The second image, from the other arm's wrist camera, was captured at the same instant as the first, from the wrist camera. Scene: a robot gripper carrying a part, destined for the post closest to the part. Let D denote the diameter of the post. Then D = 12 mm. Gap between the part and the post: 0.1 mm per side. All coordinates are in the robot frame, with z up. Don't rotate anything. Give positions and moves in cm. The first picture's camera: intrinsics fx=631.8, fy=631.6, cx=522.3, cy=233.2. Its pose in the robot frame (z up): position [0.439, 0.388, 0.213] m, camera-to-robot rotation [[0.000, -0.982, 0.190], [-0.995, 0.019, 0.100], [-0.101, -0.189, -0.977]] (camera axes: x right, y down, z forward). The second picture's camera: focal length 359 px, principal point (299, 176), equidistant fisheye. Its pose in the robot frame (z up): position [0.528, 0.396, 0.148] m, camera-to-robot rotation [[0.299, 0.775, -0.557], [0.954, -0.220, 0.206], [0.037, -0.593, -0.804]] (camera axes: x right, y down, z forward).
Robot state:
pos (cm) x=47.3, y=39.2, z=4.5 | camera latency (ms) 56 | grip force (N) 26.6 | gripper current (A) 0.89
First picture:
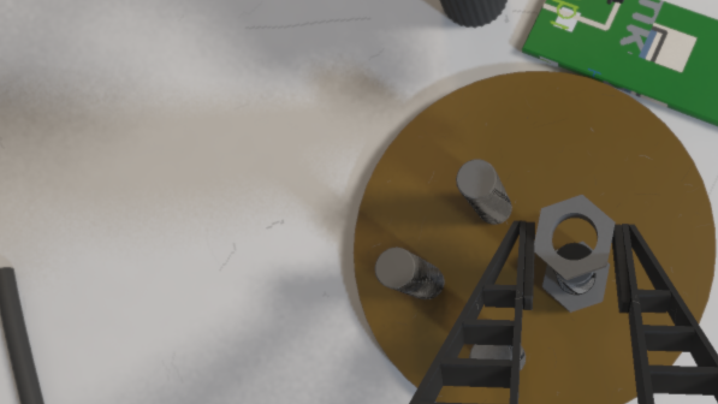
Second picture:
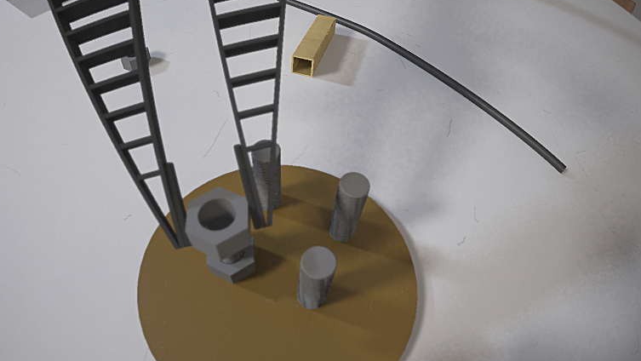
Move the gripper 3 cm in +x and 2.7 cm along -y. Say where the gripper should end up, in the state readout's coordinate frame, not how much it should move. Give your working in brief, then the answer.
Now at x=47.3, y=39.2, z=4.5
Move by x=3.0, y=-2.7, z=0.0
x: 47.3 + 3.0 = 50.3
y: 39.2 - 2.7 = 36.5
z: 4.5 + 0.0 = 4.5
Answer: x=50.3, y=36.5, z=4.5

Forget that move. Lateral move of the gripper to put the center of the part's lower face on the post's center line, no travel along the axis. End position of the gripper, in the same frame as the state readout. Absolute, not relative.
x=46.7, y=39.2, z=4.5

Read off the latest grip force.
26.6 N
